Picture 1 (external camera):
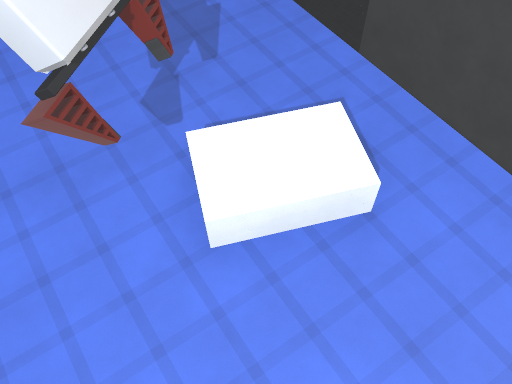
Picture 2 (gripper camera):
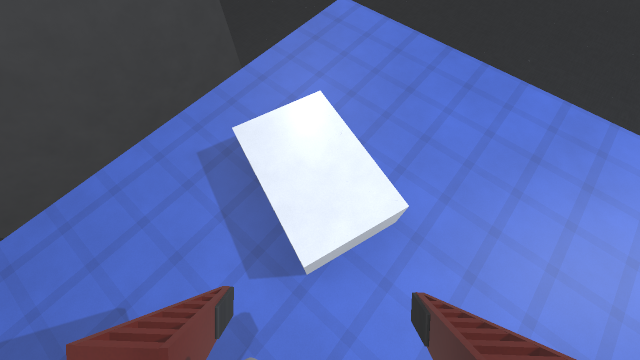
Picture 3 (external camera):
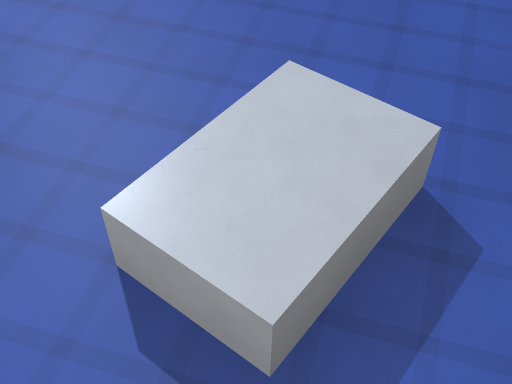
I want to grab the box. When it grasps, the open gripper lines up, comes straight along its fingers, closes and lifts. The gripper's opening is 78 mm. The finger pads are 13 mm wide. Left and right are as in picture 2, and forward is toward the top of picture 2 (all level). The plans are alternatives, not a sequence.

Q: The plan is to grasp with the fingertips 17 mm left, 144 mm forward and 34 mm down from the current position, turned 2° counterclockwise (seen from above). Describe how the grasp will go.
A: The fingers miss it, and close on air.

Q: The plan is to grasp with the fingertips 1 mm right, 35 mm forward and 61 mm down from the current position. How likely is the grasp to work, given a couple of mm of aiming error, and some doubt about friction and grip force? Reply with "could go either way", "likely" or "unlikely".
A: unlikely
